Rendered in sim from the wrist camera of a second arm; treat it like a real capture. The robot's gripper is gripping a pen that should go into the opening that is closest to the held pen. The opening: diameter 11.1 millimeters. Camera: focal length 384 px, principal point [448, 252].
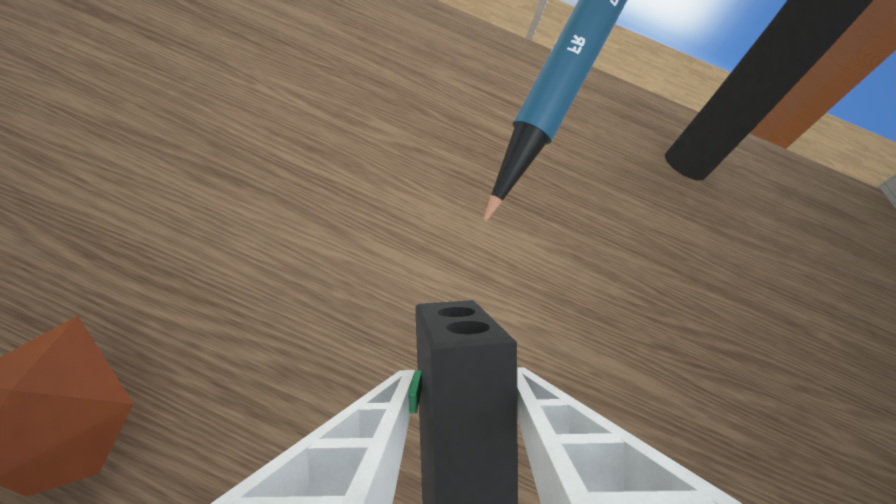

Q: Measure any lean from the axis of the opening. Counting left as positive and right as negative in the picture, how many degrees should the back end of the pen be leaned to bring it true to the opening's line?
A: 29°

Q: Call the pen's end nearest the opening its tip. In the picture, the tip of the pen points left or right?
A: left
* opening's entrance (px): [468, 327]
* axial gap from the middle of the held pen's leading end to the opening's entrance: 26.7 mm
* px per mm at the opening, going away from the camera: 1.2
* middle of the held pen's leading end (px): [485, 219]
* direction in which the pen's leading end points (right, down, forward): [-0.47, 0.88, 0.04]

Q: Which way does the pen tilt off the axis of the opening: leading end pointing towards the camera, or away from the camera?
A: towards

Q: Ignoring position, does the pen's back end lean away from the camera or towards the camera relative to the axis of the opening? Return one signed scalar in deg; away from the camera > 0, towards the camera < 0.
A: +6
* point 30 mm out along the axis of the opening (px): [465, 206]
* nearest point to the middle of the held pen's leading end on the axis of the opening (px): [465, 220]
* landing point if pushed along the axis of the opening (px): [486, 326]
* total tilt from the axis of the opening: 30°
